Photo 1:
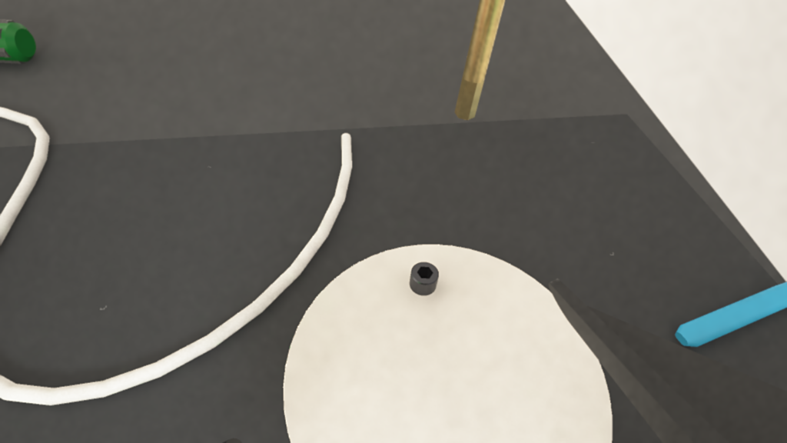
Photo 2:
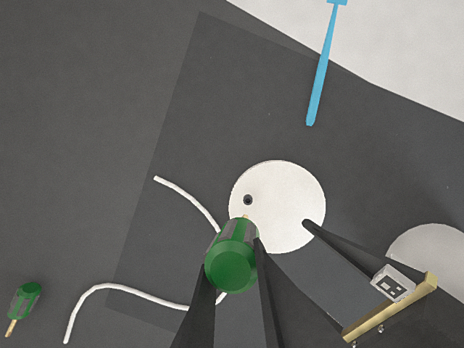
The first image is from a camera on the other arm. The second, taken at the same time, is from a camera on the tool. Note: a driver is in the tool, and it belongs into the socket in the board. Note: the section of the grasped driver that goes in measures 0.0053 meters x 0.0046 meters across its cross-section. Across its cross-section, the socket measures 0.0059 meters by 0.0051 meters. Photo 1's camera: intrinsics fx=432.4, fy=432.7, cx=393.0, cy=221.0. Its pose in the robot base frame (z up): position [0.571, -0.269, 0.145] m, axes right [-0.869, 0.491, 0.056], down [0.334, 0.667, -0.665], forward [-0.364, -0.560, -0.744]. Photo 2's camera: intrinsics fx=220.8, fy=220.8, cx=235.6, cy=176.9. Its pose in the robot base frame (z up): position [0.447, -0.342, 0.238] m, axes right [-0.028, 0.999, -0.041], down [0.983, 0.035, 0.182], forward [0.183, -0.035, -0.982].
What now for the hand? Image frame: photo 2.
Tilt the driver's back end 4° to the right and 6° further from the camera, pivoting on its tip. Turn it 17° anticlockwise, as seen from its back end. Shift the driver 3 mm to the right and 6 mm further from the camera. Then push it straight in.
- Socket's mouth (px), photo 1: (425, 272)
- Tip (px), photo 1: (464, 115)
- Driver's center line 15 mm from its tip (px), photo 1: (478, 57)
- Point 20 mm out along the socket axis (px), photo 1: (431, 236)
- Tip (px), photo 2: (245, 217)
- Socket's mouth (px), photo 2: (247, 200)
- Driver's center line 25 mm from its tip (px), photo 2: (242, 227)
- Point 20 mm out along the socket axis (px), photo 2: (248, 206)
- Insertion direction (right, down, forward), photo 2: [0.04, -0.18, 0.98]
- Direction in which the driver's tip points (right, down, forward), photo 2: [0.11, -0.07, 0.99]
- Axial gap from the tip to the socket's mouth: 62 mm
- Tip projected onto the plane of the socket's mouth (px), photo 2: (245, 195)
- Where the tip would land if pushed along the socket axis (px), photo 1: (433, 260)

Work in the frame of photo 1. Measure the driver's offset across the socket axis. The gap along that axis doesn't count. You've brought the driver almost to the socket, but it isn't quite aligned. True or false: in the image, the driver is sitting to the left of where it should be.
False

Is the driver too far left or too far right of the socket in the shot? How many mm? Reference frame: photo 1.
Right, 2 mm

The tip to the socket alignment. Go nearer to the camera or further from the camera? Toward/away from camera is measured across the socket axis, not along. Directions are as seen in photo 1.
Nearer

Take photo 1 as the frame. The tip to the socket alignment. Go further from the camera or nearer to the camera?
Nearer
